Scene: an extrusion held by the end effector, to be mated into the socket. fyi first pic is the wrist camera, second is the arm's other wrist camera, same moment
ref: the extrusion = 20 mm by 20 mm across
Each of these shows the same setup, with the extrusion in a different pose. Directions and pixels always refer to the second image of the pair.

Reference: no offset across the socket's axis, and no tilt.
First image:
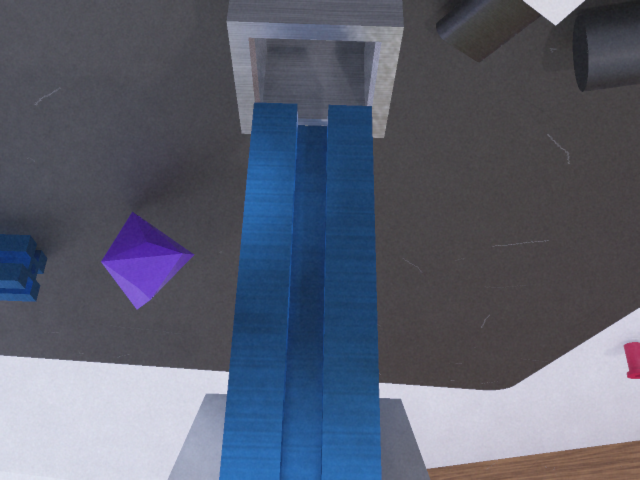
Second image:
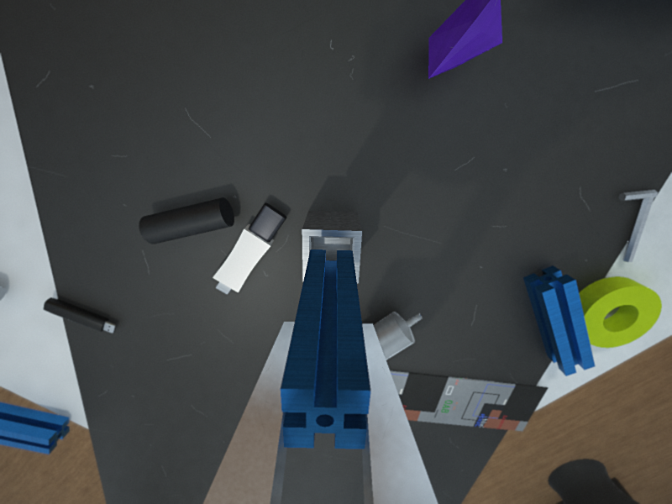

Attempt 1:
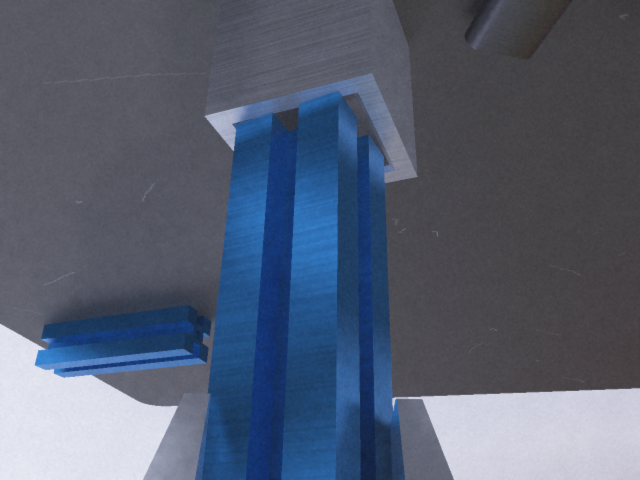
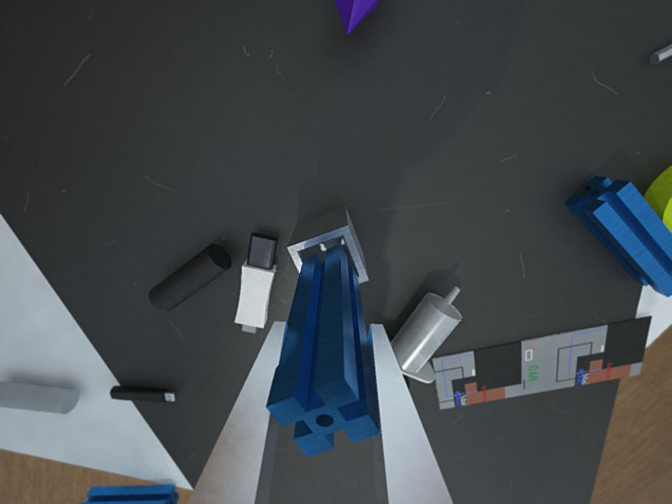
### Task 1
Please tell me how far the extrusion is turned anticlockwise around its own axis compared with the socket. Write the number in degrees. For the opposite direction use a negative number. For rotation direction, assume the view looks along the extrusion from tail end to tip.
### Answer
+5.5
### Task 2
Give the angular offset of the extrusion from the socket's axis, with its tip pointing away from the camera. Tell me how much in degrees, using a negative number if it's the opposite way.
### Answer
0.0
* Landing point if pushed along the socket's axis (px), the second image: (330, 268)

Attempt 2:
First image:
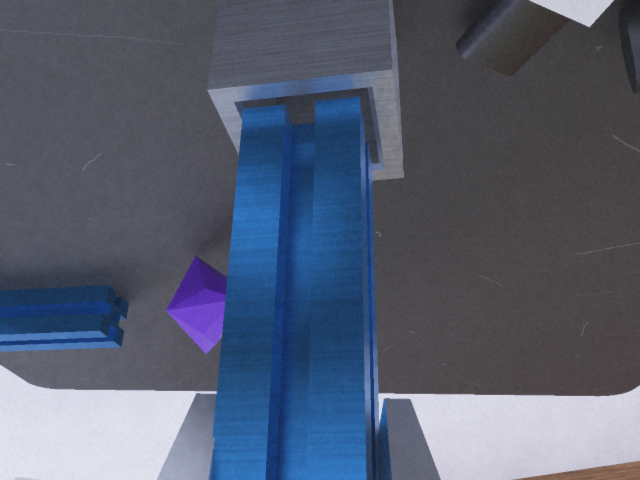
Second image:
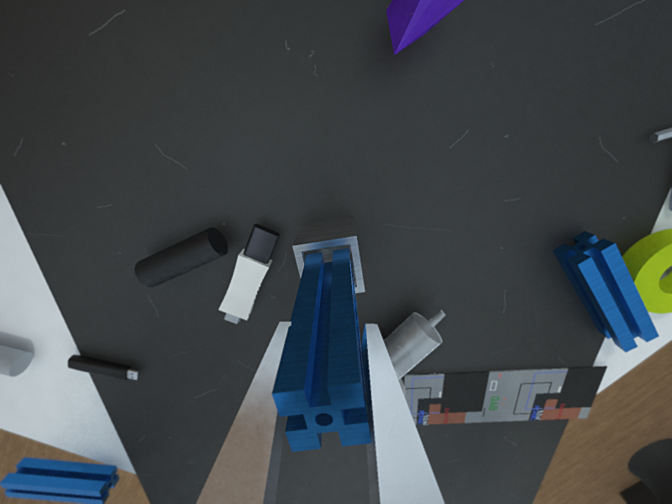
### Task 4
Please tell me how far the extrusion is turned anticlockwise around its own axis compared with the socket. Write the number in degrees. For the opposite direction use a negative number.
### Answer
0.0
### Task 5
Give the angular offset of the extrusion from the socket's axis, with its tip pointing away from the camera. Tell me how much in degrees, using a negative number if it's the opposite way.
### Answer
+0.4
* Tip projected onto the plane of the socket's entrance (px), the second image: (331, 269)

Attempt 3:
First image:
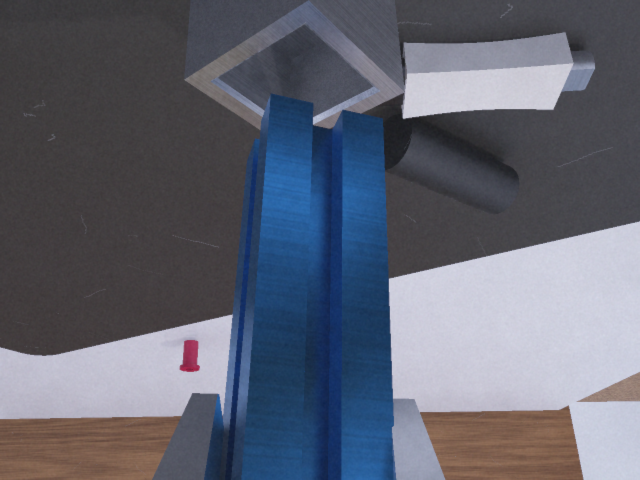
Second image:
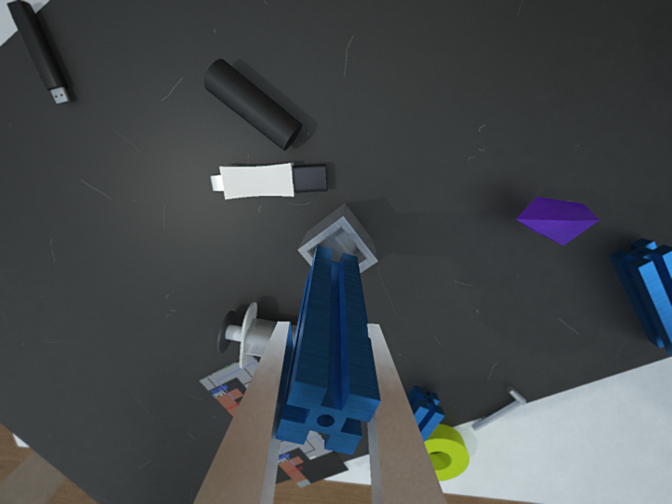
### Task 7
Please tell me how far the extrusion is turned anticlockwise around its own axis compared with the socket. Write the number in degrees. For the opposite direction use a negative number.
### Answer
+34.8
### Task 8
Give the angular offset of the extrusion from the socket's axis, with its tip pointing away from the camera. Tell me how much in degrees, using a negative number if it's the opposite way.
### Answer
-2.8
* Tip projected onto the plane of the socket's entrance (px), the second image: (333, 258)
